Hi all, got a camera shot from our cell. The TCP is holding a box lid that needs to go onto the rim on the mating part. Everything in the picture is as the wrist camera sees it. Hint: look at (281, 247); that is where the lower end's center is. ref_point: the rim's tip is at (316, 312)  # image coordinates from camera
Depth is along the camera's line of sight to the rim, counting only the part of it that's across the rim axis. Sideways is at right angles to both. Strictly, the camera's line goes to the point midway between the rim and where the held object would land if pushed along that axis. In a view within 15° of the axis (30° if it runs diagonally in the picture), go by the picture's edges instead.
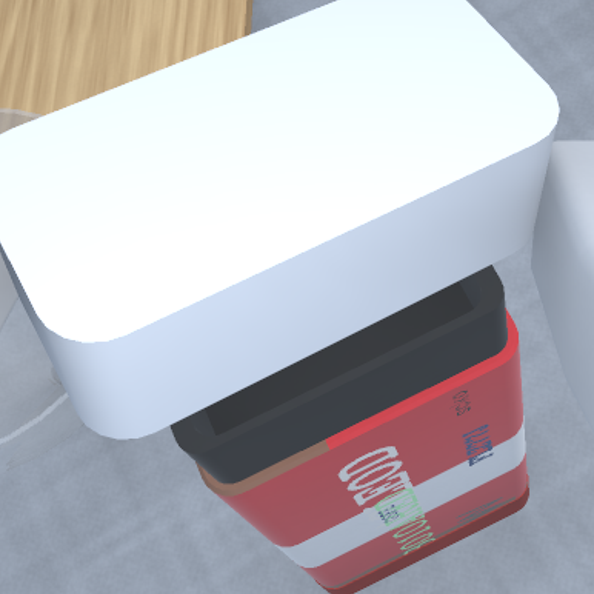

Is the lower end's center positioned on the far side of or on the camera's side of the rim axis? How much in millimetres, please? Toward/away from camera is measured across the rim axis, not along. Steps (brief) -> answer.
Lower end at (281, 247), rim at (316, 312)
Gap along the axis ≈ 30.1 mm
Pushed straight on, it lands at (333, 351)
Its miss has a component of 42.0 px towards the camera
Scale that way ≈ 7.49 px/mm
Offset = 42.0 / 7.49 = 5.6 mm
Answer: camera's side, 5.6 mm
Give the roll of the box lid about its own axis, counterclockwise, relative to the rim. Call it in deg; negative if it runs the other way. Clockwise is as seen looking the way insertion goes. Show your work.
Across its lower end, its midline runs from (48, 355) to (485, 153)
Matched to the rim, that would run from (38, 331) to (499, 172)
So it's rolled about 7° counterclockwise
Answer: +7
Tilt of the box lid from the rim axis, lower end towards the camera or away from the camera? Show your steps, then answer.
Lower end at (281, 247)
10 mm back along its center line: (276, 182)
If it were straight, that would be at (257, 201)
The difference has a component of 10.7 px away from the camera
At about 9.52 px/mm, that's 10.7 / 9.52 = 1.1 mm
Its rear end leans asin(1.1 / 10) = 6° that way, so its lower end points towards the camera
Answer: towards
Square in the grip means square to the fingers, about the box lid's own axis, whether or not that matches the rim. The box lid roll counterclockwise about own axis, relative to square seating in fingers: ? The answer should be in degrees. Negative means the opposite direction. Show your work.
Across its lower end, its midline runs from (48, 355) to (485, 153)
Square in the fingers, that would run from (33, 247) to (528, 247)
So it's rolled about 30° counterclockwise
Answer: +30
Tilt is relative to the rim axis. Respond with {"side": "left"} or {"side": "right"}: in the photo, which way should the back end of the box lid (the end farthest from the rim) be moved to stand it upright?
{"side": "left"}
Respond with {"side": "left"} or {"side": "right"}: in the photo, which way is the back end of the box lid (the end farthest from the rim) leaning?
{"side": "right"}
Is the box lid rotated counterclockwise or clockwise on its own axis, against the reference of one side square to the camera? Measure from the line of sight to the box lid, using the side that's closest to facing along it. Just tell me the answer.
counterclockwise
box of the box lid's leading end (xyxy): [1, 81, 555, 461]
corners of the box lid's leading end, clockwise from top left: (1, 262), (422, 81), (555, 233), (100, 461)
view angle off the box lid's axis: 37°
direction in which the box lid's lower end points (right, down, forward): [0.00, 0.60, 0.80]
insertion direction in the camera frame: [0.16, 0.42, 0.89]
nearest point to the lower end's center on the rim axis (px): (262, 201)
